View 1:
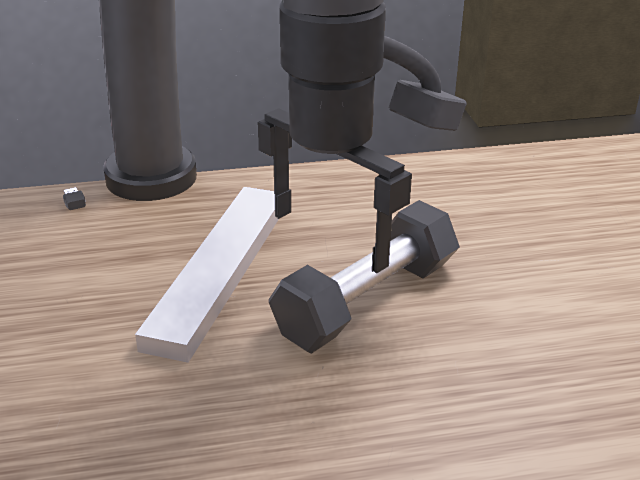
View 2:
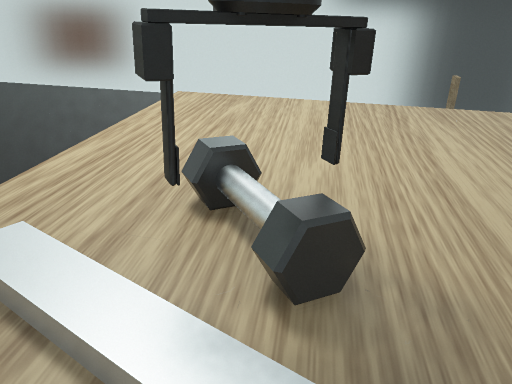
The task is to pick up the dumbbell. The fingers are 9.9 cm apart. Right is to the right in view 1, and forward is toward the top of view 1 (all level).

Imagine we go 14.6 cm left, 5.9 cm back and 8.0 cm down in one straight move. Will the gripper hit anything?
Yes.
